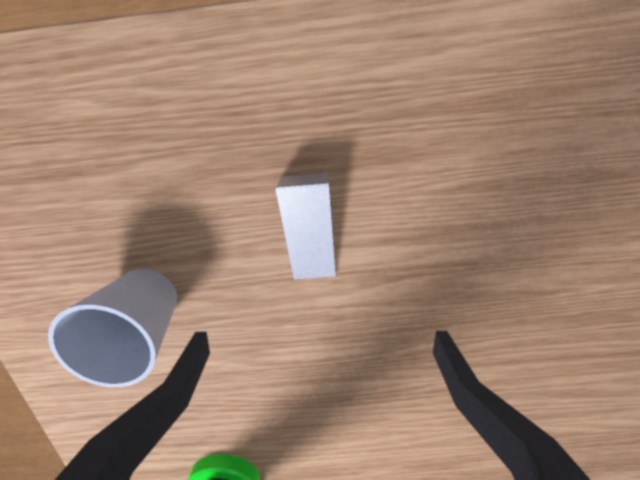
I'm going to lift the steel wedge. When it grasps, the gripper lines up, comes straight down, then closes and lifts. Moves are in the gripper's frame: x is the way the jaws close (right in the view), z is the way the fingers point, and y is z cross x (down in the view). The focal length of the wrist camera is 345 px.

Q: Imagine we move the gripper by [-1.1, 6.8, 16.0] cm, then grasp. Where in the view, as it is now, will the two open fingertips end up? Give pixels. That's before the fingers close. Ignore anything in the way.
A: [257, 284] and [360, 284]

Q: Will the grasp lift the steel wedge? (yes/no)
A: no
